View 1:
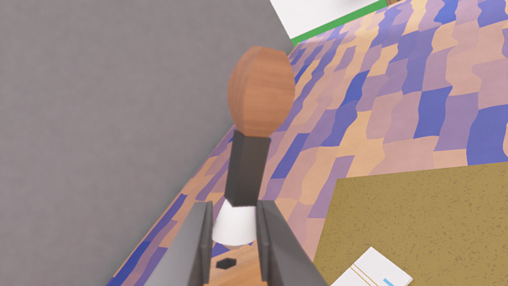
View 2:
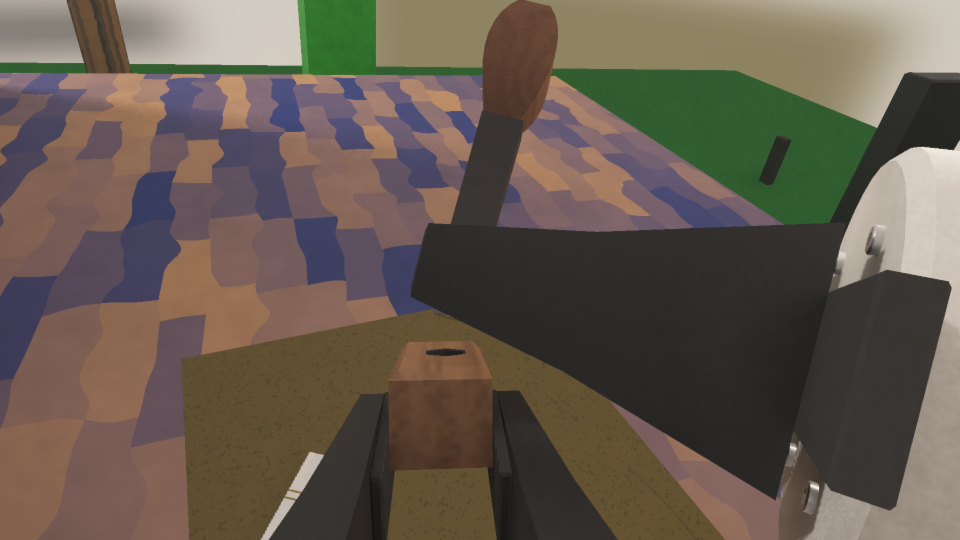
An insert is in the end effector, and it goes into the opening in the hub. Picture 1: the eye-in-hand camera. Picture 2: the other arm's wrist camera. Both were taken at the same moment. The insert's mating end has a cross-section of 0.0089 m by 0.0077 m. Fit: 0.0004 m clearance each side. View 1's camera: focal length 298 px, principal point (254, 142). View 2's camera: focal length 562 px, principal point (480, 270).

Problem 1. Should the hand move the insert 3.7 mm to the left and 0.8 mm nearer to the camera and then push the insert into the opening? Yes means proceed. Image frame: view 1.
No. Tilt the insert's rear end 16 degrees to the left and 11 degrees further from the camera, pivoting on its tip. Turn it 7 degrees anticlockwise, as seen from its rear end. Then make that move, and push it straight in.
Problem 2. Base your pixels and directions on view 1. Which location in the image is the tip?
(231, 244)
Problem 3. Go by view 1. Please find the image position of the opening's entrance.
(226, 263)
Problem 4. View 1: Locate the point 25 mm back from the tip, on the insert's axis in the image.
(241, 193)
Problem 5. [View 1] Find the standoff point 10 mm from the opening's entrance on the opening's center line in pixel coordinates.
(223, 242)
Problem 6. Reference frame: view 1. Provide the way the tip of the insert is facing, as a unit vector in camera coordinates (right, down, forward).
[-0.18, 0.95, 0.25]
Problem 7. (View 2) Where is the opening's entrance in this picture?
(445, 352)
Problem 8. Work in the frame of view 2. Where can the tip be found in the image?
(448, 317)
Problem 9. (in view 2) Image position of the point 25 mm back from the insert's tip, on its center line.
(475, 222)
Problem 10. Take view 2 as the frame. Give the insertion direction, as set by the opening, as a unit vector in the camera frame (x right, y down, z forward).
[0.01, 1.00, 0.03]
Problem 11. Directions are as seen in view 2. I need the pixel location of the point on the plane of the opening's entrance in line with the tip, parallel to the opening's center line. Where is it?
(448, 349)
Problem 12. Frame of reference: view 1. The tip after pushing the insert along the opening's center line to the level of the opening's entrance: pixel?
(234, 260)
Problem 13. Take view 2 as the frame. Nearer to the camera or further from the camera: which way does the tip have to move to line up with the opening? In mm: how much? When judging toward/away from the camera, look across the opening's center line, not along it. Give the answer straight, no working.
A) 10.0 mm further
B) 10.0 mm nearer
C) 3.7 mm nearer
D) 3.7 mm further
C
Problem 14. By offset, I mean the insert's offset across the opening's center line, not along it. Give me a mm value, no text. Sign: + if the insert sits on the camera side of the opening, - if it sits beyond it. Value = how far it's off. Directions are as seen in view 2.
-3.7
